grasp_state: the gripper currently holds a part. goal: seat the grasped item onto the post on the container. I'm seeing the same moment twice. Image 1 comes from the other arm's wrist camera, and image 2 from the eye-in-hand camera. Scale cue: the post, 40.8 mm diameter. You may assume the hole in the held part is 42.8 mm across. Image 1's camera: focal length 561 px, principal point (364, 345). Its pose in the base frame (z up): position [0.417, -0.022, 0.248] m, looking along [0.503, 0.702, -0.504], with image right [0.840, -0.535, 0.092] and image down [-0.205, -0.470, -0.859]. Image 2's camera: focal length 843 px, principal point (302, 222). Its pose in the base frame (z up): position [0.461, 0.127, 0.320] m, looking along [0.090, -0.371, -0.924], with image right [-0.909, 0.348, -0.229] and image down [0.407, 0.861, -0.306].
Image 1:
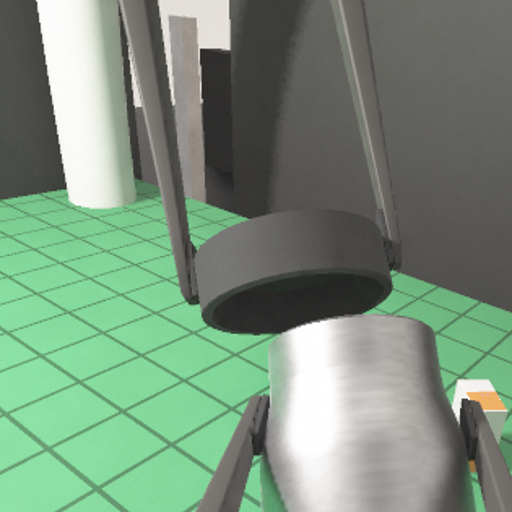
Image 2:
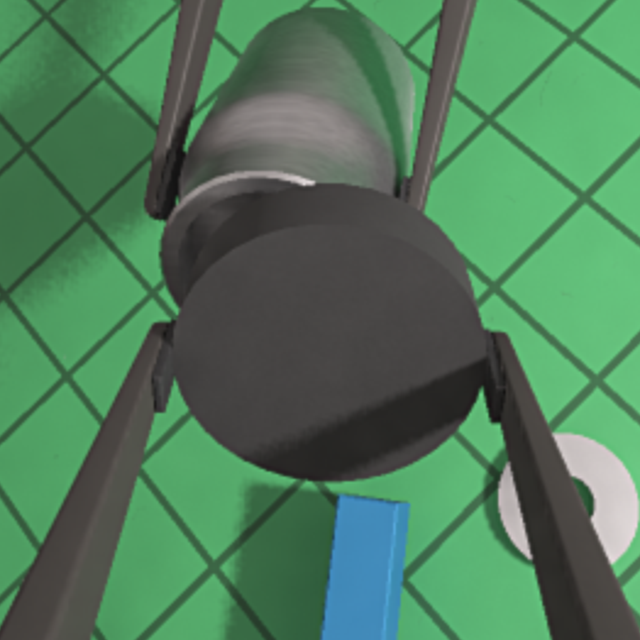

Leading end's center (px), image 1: (300, 306)
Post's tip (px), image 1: (351, 342)
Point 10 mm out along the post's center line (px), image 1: (347, 304)
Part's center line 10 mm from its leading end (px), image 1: (293, 269)
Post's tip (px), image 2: (269, 274)
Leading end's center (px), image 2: (329, 313)
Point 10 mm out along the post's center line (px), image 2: (258, 307)
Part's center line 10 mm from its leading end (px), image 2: (328, 348)
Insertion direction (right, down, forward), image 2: [0.14, -0.51, 0.85]
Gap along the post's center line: 10.4 mm
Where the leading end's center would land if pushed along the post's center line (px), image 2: (335, 277)
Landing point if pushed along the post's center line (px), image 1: (302, 346)

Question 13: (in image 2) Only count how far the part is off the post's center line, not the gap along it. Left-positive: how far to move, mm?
11.6 mm

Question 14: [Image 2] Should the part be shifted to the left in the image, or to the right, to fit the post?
It should be shifted to the left.

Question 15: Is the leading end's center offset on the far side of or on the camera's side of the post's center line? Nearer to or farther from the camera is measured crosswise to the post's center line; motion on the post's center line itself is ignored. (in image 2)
Camera's side

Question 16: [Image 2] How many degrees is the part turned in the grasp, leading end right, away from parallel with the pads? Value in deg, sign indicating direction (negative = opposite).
0

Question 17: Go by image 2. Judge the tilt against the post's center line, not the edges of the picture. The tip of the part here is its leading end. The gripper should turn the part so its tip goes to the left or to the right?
So the tip goes to the right.

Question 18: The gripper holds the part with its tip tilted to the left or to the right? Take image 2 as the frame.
The tip is tilted to the left.

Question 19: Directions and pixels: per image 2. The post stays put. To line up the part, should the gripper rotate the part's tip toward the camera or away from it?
Rotate the tip 5° toward the camera.
